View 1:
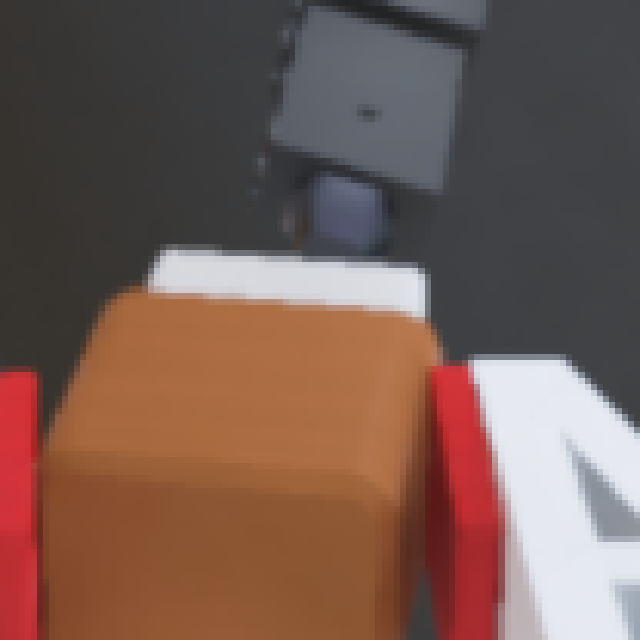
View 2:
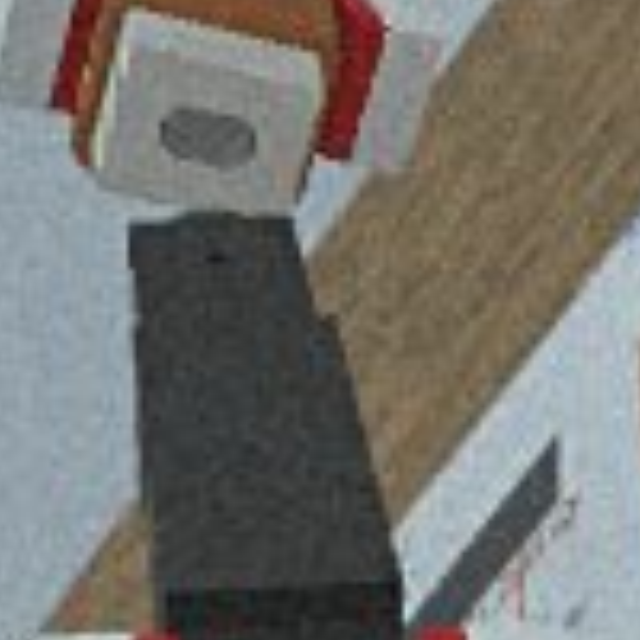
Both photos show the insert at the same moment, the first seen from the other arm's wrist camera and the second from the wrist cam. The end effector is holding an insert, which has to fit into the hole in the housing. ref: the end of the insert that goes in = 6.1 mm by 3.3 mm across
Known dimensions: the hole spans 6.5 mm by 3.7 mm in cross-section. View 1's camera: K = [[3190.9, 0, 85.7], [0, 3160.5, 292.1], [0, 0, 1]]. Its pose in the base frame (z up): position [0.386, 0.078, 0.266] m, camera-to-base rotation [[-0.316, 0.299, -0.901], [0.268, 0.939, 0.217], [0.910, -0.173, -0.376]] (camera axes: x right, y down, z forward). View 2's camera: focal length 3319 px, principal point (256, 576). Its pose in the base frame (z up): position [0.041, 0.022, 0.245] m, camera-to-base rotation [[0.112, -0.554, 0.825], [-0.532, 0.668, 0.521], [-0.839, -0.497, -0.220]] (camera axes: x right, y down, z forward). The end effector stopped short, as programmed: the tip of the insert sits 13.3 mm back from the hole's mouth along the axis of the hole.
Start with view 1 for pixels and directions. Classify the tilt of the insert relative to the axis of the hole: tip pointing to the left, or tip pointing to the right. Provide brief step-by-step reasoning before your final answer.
Tip at (332, 252)
30 mm back along its center line: (380, 37)
If it were straight, that would be at (400, 41)
The difference has a component of 20.2 px to the left
At about 15.89 px/mm, that's 20.2 / 15.89 = 1.3 mm
Its tail end leans asin(1.3 / 30) = 2° that way, so its tip points to the right
So: Right
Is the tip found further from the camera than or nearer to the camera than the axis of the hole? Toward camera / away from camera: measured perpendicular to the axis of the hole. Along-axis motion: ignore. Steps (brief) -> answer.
View 1: tip at (332, 252), hole at (291, 348)
View 2: tip at (205, 223), hole at (207, 137)
Let g be the gap along the axis, d the offset away from view 1's camera, and s the offset to the right in view 1
s ≈ 0.5 mm
In view 1 it looks 5.8 mm out along the axis: 0.5 g - 0.87 d = 5.8
In view 2 it looks 5.3 mm out along the axis: 0.33 g + 0.94 d - 0.05 s = 5.3
Solving: g = 13.3 mm, d = 1.0 mm
So: Further
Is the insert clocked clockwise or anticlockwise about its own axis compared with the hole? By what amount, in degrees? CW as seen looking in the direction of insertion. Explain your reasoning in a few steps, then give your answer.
Across its tip, its midline runs from (301, 242) to (363, 261)
Matched to the hole, that would run from (300, 250) to (364, 254)
So it's rolled about 16° anticlockwise
So: Anticlockwise, 16 degrees
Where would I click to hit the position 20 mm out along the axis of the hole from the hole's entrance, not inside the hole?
(345, 182)
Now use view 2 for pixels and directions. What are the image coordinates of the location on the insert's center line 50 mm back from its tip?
(270, 583)
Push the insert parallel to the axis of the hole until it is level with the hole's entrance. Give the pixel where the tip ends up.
(200, 152)
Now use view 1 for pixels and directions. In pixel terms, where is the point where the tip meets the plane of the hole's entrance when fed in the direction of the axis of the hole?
(295, 367)
